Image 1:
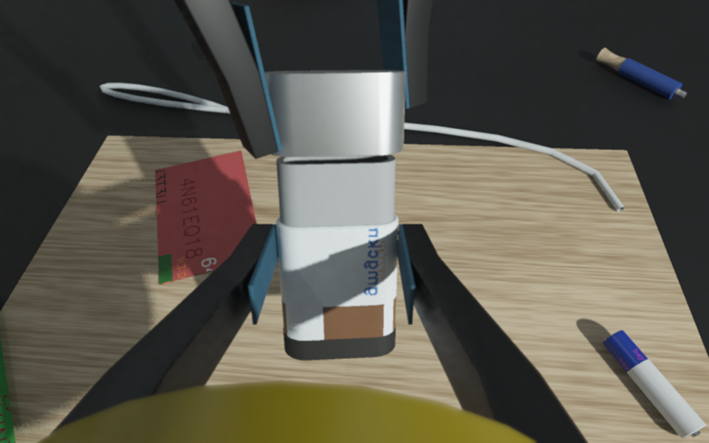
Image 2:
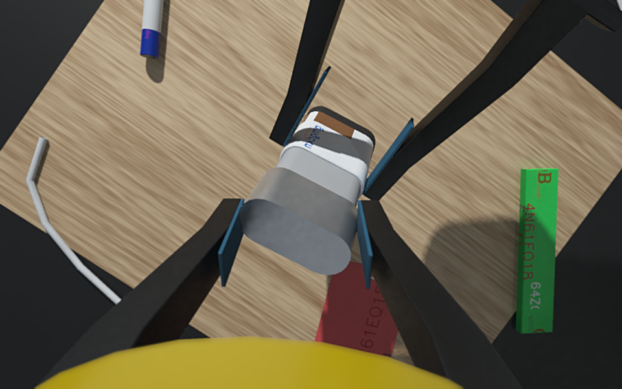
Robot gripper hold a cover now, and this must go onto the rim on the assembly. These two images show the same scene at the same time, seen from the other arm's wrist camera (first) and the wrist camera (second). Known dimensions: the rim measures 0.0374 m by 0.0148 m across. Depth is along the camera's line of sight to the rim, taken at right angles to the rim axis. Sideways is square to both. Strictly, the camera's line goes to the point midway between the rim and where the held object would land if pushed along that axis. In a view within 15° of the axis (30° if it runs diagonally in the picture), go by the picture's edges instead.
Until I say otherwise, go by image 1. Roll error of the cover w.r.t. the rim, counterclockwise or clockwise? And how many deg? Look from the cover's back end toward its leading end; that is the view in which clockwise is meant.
0°
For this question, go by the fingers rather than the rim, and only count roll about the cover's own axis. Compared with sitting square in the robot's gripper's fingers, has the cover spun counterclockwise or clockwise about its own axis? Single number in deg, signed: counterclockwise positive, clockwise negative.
-24
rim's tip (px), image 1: (336, 158)
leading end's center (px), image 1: (335, 149)
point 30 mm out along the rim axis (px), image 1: (334, 57)
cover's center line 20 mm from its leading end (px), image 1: (334, 83)
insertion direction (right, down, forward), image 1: [0.01, 0.94, 0.35]
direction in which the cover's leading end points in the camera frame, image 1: [0.01, 0.94, 0.35]
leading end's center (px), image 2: (308, 202)
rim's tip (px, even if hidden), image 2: (310, 198)
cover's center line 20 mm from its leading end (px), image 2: (295, 232)
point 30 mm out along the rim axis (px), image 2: (290, 244)
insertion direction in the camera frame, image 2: [0.22, -0.51, 0.83]
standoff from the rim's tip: 0.28 cm
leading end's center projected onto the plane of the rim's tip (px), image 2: (310, 199)
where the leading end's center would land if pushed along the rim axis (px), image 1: (336, 158)
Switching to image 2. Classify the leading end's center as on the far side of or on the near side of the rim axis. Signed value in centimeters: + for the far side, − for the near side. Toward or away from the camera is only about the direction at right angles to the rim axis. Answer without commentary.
0.02
